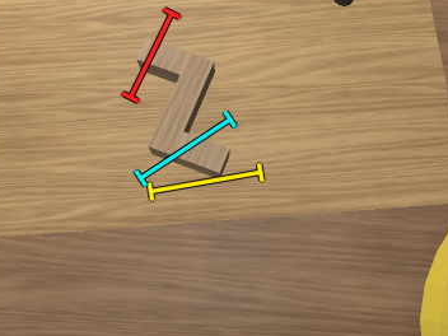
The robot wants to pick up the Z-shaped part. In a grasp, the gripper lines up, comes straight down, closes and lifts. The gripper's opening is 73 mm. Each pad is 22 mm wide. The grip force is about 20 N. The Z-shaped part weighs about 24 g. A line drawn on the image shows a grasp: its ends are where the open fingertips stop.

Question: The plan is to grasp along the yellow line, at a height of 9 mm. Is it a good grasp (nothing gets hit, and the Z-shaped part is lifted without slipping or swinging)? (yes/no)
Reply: no
